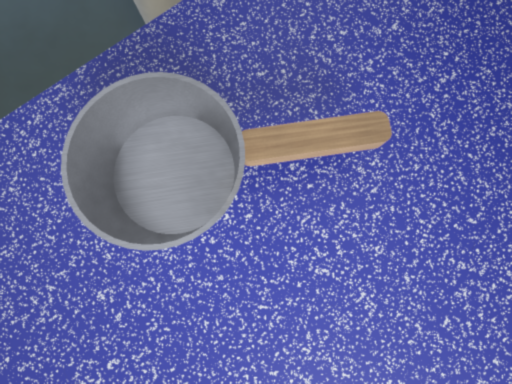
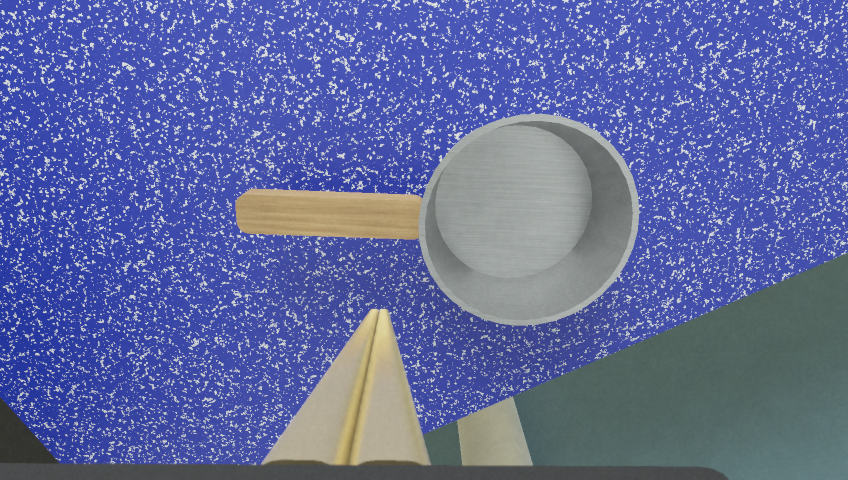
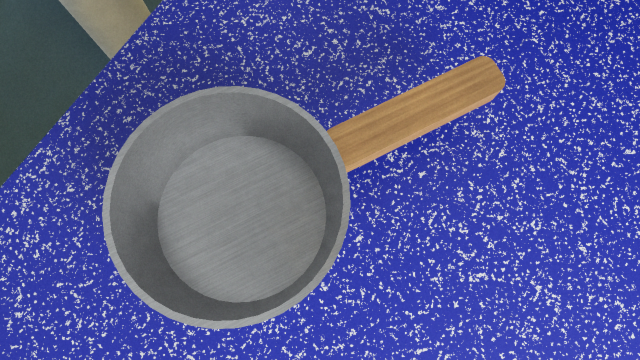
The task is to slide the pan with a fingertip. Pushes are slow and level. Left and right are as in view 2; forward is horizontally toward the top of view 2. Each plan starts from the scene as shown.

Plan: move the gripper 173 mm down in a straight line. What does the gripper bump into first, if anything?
The pan

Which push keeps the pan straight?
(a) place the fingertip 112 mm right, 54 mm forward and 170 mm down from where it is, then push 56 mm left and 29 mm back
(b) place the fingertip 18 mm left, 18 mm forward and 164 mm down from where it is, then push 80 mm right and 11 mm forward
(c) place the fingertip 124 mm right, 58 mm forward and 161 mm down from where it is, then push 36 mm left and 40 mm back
(c)

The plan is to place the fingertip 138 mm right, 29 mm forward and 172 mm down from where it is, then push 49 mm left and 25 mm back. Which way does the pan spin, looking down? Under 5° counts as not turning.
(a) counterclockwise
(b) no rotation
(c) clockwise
b
